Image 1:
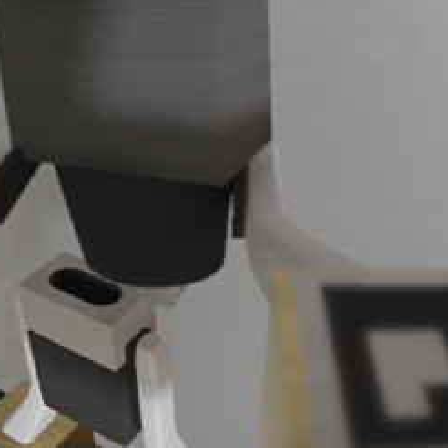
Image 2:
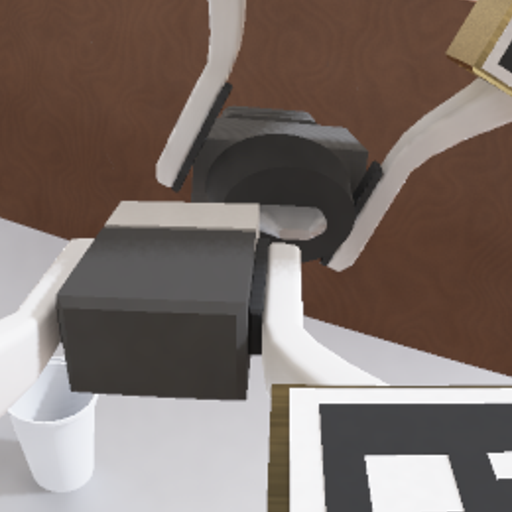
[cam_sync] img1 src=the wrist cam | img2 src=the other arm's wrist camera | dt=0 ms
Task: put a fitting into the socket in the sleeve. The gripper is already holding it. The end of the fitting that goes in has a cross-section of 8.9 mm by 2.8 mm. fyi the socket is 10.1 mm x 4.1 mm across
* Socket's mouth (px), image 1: (84, 286)
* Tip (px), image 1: (159, 302)
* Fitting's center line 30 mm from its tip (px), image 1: (130, 47)
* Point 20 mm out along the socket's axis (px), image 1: (71, 144)
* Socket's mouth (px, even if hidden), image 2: (190, 242)
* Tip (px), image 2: (295, 234)
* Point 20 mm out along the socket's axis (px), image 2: (210, 188)
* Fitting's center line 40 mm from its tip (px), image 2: (267, 153)
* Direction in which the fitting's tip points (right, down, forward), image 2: [0.15, 0.38, -0.91]
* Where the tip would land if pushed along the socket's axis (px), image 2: (295, 242)
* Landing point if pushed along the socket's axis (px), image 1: (159, 318)

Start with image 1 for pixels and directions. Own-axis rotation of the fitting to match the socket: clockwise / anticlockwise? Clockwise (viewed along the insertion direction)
Clockwise

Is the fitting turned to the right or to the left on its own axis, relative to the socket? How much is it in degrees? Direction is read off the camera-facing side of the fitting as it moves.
Right, 4°

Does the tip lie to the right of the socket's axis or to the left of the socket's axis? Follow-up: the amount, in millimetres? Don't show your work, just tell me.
Right, 9.1 mm

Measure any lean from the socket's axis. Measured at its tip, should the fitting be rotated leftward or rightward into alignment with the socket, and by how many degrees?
Leftward, 4°

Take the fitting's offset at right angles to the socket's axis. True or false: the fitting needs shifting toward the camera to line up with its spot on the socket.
False

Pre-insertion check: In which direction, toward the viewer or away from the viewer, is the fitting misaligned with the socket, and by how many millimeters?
Toward the viewer, 7.7 mm

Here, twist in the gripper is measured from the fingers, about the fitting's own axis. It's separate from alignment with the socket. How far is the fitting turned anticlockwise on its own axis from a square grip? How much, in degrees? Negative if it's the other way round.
-22

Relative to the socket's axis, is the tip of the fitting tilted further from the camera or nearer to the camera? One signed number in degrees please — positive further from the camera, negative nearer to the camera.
-5

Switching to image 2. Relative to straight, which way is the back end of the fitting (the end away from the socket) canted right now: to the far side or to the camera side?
Far side

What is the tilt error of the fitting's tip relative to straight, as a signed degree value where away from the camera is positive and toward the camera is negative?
-2°
